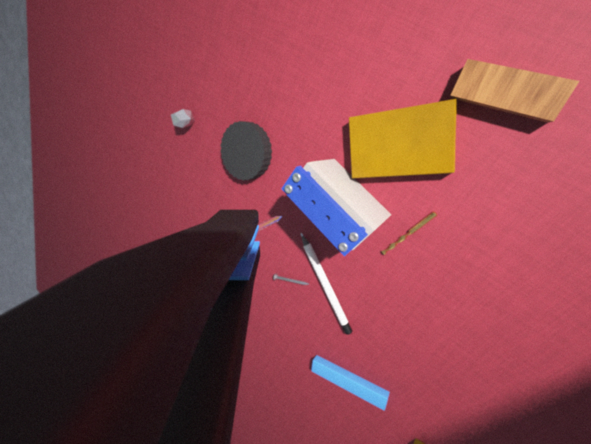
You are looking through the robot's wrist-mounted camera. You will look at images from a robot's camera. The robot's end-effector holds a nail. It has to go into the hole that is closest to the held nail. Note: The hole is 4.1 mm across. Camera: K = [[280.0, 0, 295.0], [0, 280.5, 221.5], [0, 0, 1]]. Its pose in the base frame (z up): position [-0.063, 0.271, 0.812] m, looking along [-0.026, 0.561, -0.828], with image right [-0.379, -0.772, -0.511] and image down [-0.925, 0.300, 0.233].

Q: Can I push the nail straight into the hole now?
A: Yes. It's lined up and straight, so slide it straight in.

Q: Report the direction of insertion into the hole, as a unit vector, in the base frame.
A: [0.03, -0.07, -1.00]
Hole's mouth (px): (312, 202)
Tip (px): (281, 216)
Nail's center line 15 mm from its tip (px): (266, 223)
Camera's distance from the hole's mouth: 20.7 cm
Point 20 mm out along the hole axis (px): (298, 209)
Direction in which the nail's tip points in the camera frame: [0.55, -0.29, 0.78]
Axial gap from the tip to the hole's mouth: 39.3 mm
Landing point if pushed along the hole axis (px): (312, 202)
